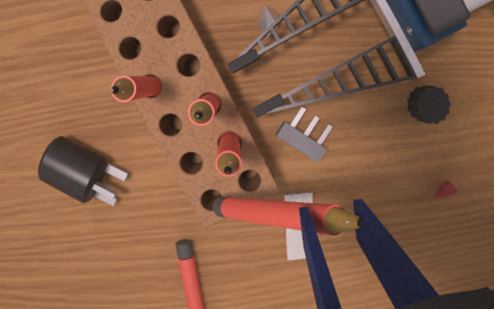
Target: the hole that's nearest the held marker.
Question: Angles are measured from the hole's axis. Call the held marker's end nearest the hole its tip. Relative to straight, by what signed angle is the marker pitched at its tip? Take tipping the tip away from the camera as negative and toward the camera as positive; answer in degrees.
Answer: -17°

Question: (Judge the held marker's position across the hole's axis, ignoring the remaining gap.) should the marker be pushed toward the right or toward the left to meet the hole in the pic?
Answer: toward the left

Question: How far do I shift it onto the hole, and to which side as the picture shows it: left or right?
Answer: 6.8 mm to the left

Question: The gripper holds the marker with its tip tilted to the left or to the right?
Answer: The tip is tilted to the left.

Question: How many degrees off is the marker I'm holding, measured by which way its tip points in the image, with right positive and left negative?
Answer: -25°

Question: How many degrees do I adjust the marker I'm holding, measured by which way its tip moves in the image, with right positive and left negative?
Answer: 25°

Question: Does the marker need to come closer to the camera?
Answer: No.
